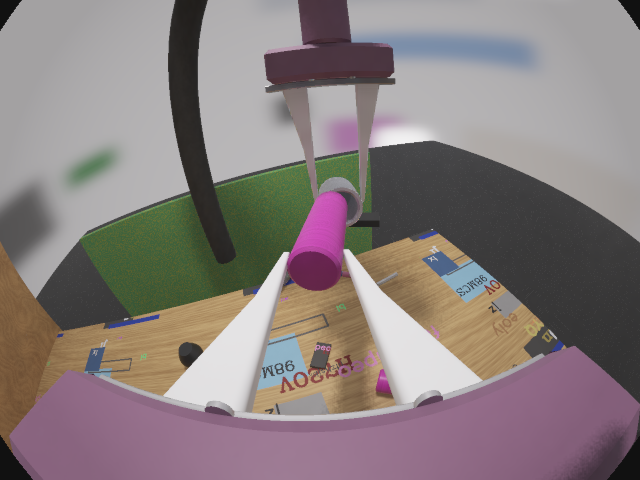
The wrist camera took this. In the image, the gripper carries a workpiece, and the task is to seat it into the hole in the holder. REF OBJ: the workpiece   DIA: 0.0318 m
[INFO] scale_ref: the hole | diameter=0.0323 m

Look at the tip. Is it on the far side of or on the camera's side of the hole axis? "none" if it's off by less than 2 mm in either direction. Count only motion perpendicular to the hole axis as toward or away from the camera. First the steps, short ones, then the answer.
Tip at (330, 206), hole at (341, 208)
Gap along the axis ≈ 2.6 mm
Pushed straight in, it lands at (330, 205)
Its miss has a component of 5.9 px towards the camera
Scale that way ≈ 0.97 px/mm
Offset = 5.9 / 0.97 = 6.1 mm
=> camera's side
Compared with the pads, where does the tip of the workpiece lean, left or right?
right
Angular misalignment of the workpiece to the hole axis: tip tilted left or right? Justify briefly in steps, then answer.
Tip at (330, 206)
50 mm back along its center line: (324, 229)
If it were straight, that would be at (336, 228)
The difference has a component of 11.2 px left
At about 1.31 px/mm, that's 11.2 / 1.31 = 8.5 mm
Its rear end leans asin(8.5 / 50) = 10° that way, so its tip points right
=> right
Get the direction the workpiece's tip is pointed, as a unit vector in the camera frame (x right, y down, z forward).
[0.14, -0.45, 0.88]
